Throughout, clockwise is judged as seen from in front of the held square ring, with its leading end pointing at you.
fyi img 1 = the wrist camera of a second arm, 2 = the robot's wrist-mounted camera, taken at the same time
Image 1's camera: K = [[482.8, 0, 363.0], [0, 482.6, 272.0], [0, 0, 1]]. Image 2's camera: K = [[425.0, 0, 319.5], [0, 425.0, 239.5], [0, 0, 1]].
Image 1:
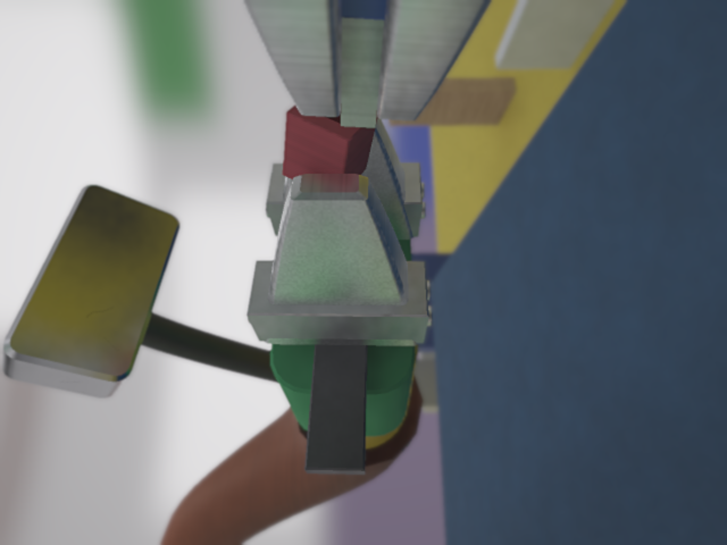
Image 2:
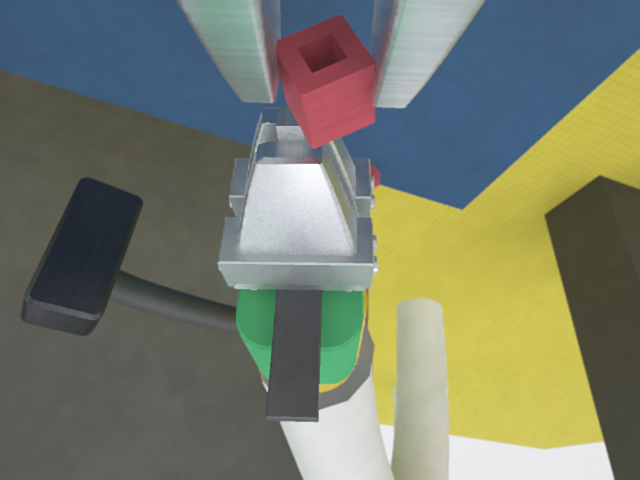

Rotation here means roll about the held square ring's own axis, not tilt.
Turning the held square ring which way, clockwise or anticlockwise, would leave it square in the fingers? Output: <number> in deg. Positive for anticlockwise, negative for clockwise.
26

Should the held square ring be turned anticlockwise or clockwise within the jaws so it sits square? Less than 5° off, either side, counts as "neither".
anticlockwise

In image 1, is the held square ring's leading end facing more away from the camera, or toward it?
toward
